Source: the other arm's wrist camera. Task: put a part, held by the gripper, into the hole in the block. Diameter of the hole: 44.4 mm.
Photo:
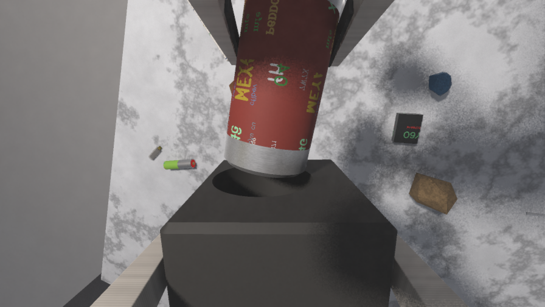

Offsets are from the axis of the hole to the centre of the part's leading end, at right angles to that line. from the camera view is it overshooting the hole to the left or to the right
to the right
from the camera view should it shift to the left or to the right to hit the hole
to the left
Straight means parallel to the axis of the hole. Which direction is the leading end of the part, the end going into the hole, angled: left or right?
left
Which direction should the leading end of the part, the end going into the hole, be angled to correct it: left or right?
right
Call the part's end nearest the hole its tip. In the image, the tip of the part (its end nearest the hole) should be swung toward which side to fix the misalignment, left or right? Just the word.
right
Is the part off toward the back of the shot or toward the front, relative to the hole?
Toward the back
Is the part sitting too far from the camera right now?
Yes
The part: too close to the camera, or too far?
Too far
